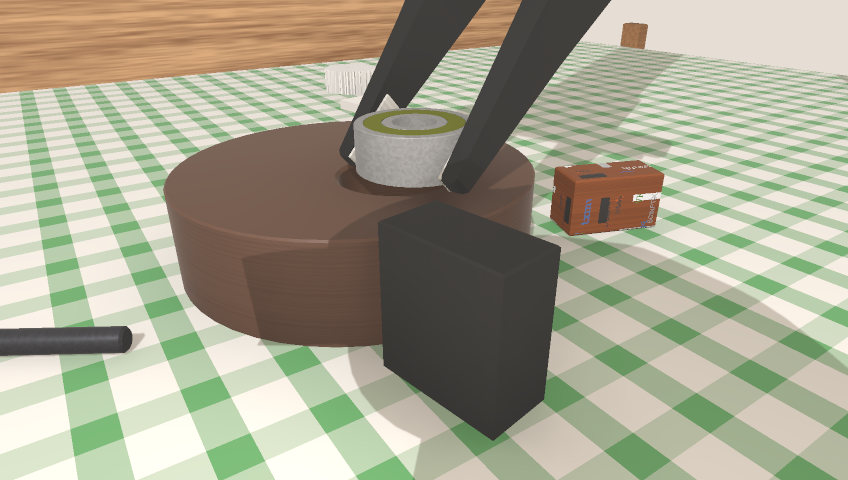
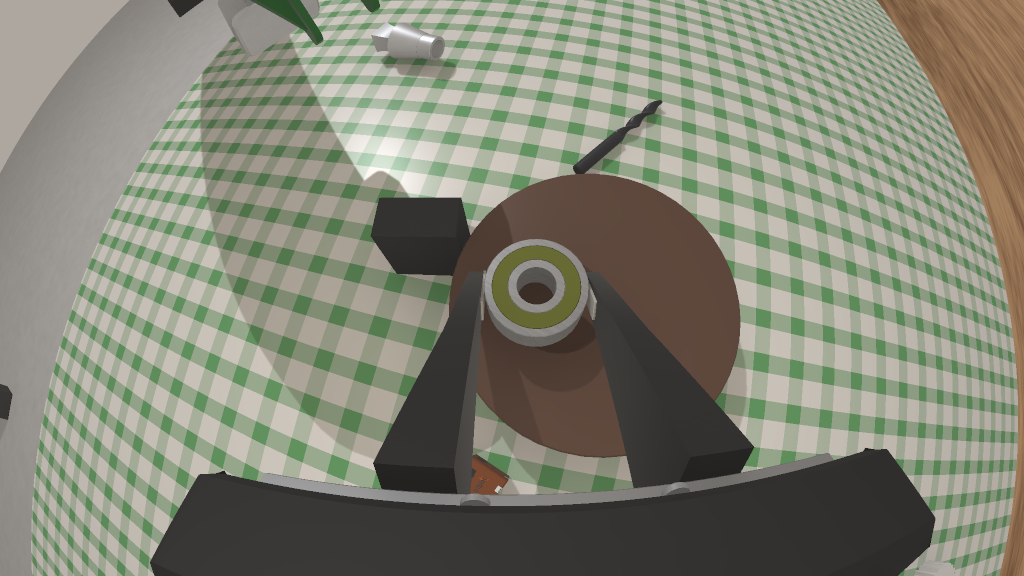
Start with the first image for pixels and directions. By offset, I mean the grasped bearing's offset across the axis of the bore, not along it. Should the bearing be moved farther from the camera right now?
Yes

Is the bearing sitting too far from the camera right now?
No

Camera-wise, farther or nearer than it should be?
Nearer

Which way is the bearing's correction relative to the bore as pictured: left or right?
Left

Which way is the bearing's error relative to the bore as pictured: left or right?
Right

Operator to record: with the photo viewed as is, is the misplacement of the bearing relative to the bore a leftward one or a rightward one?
Rightward
